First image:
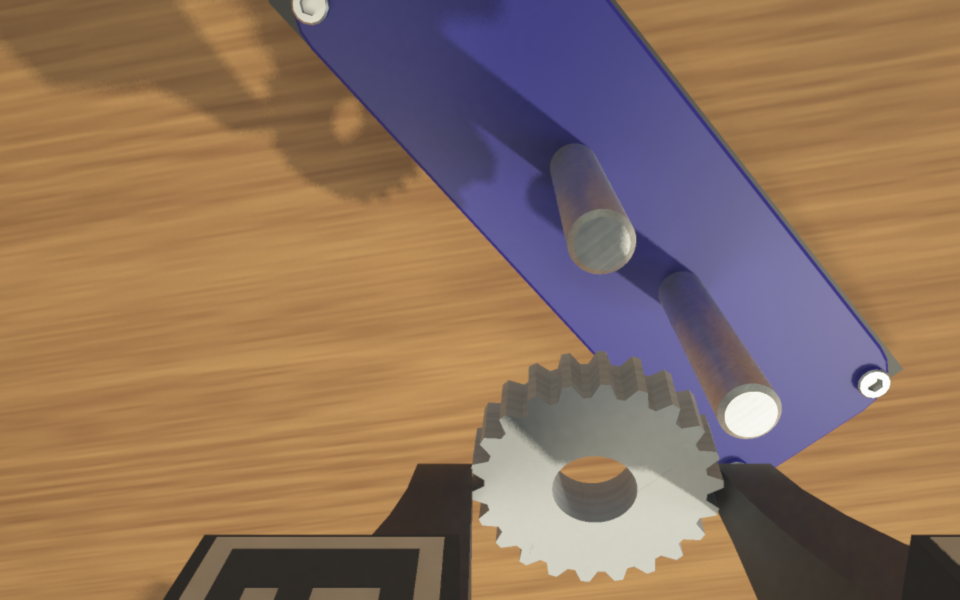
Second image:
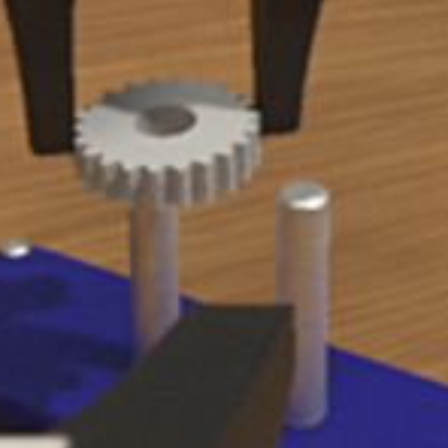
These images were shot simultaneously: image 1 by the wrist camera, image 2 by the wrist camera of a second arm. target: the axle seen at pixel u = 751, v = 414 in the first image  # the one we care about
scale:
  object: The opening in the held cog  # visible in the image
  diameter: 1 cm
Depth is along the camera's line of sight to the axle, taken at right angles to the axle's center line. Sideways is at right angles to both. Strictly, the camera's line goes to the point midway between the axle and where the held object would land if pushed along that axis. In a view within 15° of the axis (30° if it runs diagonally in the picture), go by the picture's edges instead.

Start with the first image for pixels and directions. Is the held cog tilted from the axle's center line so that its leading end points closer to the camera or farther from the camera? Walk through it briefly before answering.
Leading end at (591, 451)
10 mm back along its center line: (595, 506)
If it were straight, that would be at (600, 500)
The difference has a component of 4.8 px farther from the camera
At about 7.43 px/mm, that's 4.8 / 7.43 = 0.6 mm
Its rear end leans asin(0.6 / 10) = 3° that way, so its leading end points closer to the camera
Final answer: closer
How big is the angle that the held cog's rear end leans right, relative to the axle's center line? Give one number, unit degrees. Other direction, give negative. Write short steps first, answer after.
Leading end at (591, 451)
10 mm back along its center line: (595, 506)
If it were straight, that would be at (600, 500)
The difference has a component of 6.4 px left
At about 8.75 px/mm, that's 6.4 / 8.75 = 0.7 mm
Its rear end leans asin(0.7 / 10) = 4° that way, so its leading end points right
Final answer: -4
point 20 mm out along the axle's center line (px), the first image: (803, 505)
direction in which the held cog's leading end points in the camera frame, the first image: [0.08, -0.45, 0.89]
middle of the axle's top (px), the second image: (302, 191)
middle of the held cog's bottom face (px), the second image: (168, 158)
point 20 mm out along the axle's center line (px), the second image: (303, 85)
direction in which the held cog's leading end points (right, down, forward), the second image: [-0.06, 0.89, 0.45]
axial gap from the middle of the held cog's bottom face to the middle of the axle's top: 9.8 mm
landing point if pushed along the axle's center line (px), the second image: (169, 211)
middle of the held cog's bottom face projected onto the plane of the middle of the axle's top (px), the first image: (584, 412)
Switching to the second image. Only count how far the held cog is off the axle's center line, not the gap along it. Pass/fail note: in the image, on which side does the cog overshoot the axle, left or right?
Left
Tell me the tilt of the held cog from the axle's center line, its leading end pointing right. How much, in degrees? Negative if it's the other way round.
1
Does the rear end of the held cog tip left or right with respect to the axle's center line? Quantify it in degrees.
left, 1°
